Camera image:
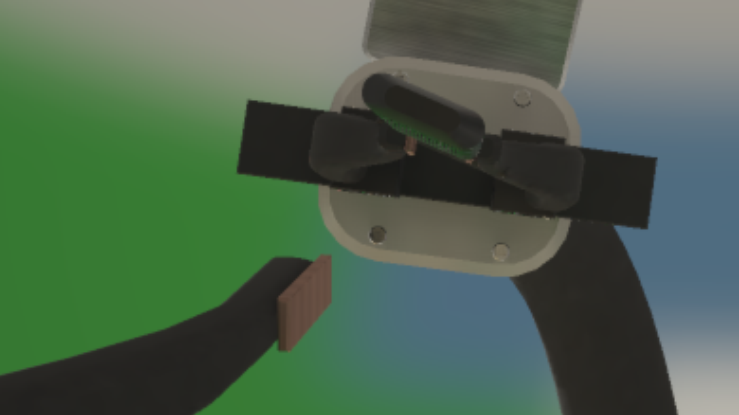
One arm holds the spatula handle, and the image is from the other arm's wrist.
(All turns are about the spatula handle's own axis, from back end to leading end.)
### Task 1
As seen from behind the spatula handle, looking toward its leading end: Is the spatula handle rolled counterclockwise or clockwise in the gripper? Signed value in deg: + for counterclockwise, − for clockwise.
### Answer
16
